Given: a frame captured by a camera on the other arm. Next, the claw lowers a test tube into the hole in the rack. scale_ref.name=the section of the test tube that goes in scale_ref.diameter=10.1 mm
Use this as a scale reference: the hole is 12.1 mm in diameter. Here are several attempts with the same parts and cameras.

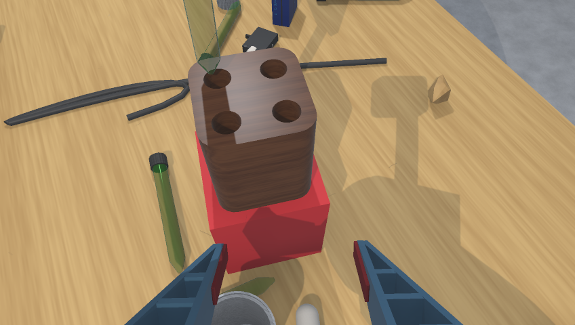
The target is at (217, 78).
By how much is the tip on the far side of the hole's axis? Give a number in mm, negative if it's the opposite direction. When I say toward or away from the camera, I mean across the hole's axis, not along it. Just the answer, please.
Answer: 4.1
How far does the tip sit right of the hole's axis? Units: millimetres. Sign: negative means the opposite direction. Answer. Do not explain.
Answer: -2.1
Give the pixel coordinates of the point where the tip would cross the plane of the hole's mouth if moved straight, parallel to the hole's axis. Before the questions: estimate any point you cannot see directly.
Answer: (211, 72)

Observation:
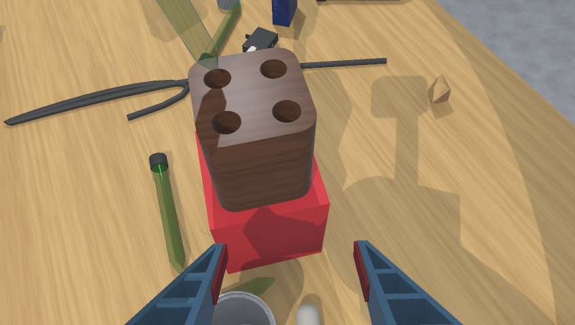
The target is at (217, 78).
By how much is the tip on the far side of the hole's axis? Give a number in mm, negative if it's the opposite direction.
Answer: 0.2
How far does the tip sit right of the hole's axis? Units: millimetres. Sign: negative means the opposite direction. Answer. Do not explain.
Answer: -0.1
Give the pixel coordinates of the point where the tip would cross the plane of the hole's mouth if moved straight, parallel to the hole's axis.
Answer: (217, 78)

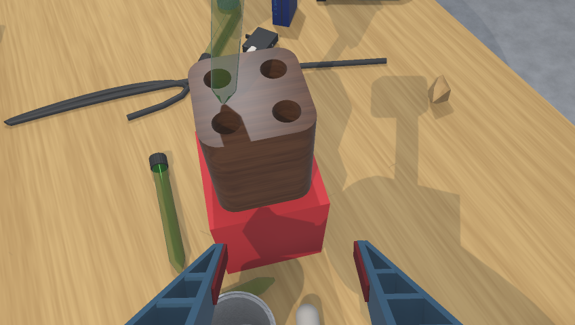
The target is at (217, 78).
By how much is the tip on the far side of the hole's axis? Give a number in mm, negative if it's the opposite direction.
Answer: -15.0
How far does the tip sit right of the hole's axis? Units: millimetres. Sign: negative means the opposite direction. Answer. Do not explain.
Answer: 0.4
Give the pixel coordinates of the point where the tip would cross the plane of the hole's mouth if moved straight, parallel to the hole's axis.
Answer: (223, 103)
